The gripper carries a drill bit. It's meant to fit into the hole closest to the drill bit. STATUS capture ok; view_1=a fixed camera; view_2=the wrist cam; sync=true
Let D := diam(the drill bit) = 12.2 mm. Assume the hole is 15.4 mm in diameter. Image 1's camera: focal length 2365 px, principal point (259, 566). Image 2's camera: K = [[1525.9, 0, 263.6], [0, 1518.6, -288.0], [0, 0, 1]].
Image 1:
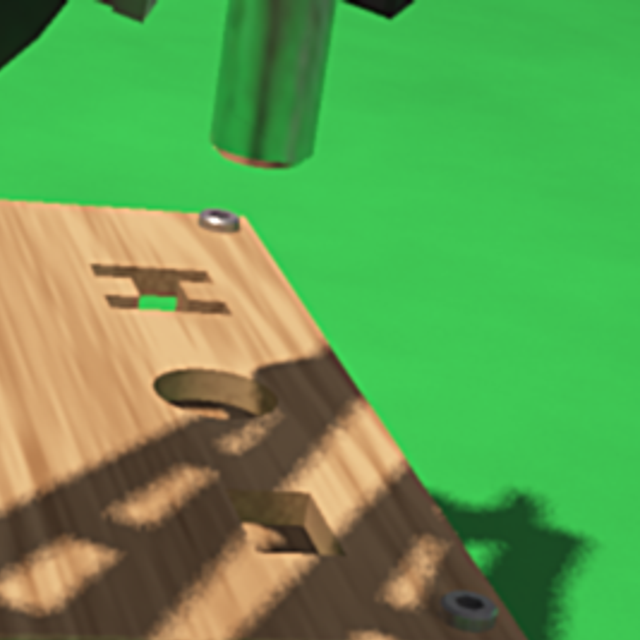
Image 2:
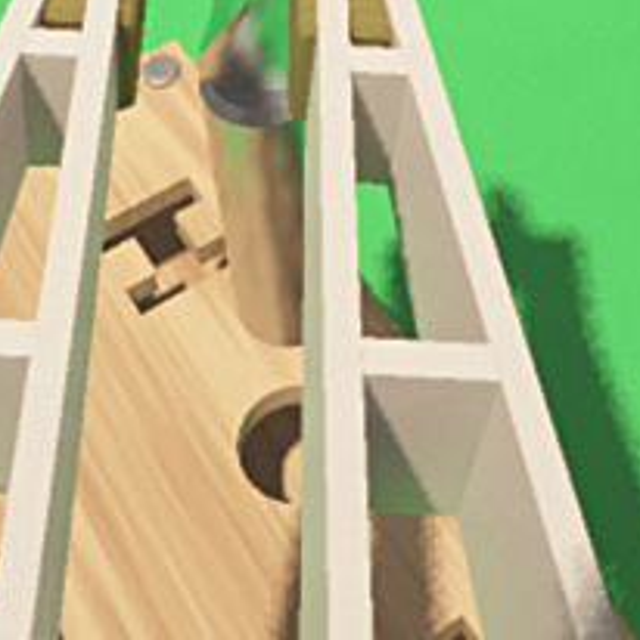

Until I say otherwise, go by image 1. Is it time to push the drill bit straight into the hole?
Yes. It's lined up and straight, so guide it straight in.
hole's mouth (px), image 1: (215, 393)
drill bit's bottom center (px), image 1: (260, 155)
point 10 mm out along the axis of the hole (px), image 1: (227, 316)
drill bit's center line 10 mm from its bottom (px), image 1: (272, 70)
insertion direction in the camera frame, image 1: [-0.15, 0.89, 0.44]
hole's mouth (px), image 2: (297, 443)
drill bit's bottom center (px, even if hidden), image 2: (289, 304)
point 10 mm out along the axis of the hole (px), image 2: (292, 400)
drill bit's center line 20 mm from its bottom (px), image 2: (275, 196)
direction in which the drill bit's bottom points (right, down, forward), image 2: [0.09, 0.81, 0.59]
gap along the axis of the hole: 30.1 mm
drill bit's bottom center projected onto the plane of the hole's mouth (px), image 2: (305, 443)
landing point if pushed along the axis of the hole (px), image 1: (223, 395)
